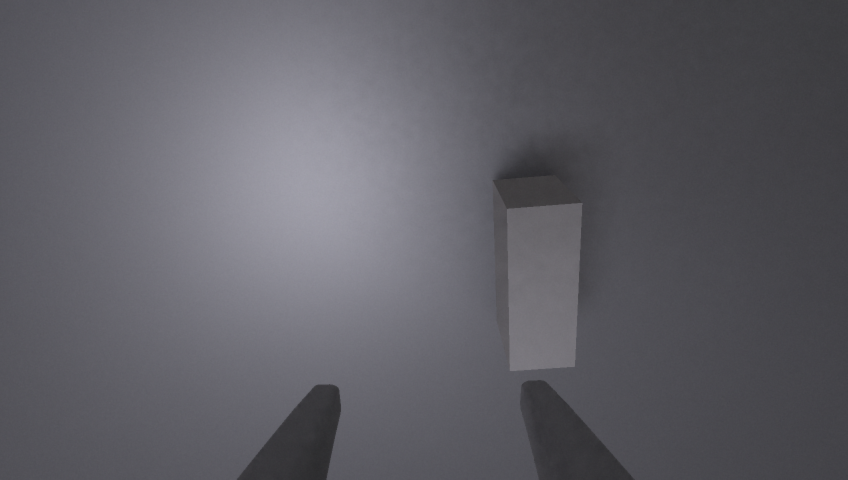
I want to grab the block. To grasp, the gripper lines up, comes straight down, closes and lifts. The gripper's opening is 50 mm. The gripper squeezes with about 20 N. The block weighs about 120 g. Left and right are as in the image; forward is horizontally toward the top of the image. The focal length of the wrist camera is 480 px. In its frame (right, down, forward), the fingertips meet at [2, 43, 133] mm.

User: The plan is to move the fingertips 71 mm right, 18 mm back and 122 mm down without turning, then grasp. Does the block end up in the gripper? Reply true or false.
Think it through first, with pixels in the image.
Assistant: Open fingertips: [514, 265] and [609, 263]
Their height above the table: 17 mm
Way in: a finger hits the block at [515, 300].
Answer: false

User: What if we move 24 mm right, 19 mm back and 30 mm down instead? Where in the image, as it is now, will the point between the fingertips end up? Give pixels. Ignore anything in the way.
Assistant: [496, 380]

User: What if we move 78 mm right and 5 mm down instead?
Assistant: [702, 384]

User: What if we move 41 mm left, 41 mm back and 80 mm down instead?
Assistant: [339, 351]

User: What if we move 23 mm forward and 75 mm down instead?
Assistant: [427, 223]
